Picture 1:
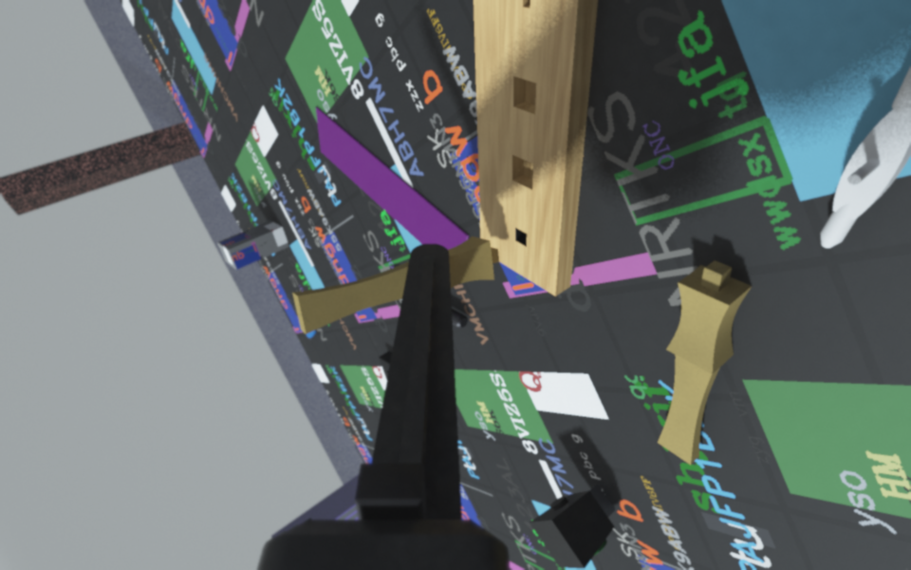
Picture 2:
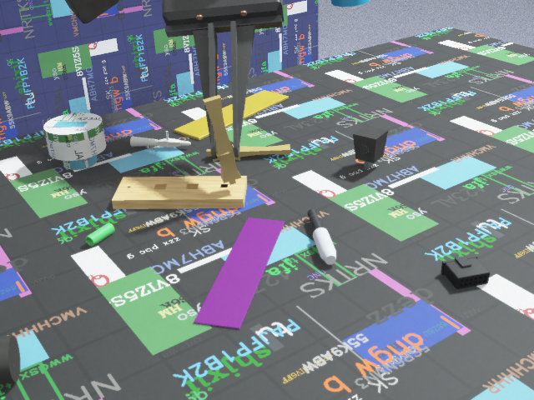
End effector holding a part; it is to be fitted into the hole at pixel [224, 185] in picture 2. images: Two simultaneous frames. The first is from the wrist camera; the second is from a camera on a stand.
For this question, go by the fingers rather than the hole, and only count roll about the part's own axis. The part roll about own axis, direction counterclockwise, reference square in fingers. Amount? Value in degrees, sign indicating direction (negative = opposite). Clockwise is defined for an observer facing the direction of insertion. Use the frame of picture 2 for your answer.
+18.5
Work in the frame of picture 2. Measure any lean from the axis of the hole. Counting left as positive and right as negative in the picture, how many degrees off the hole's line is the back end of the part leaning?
8.4°
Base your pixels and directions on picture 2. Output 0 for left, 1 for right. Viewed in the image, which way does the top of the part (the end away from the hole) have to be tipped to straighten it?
1
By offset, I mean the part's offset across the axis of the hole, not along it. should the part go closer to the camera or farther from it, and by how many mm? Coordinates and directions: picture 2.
farther from the camera, 7.2 mm
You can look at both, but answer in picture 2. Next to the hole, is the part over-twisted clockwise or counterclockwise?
counterclockwise
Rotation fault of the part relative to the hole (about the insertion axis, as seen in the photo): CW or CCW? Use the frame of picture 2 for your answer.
CCW
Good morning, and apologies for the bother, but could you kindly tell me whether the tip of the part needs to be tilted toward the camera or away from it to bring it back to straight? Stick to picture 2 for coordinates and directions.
Toward
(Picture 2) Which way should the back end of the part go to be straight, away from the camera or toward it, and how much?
Away from the camera, 6.1 degrees.
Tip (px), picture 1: (495, 254)
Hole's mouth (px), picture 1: (521, 237)
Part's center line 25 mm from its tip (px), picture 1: (433, 272)
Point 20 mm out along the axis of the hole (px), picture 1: (476, 261)
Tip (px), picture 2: (232, 182)
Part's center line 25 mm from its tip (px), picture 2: (225, 154)
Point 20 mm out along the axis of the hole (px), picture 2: (222, 162)
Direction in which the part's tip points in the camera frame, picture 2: [0.17, 0.80, 0.58]
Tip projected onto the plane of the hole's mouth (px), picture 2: (232, 189)
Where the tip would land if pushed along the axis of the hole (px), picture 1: (507, 246)
